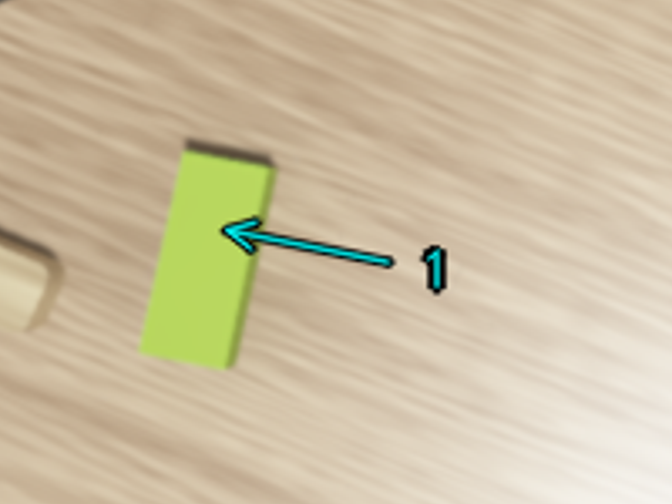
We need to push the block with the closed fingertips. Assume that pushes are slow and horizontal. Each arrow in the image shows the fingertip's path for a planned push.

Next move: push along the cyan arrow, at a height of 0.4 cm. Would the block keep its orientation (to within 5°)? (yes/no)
no
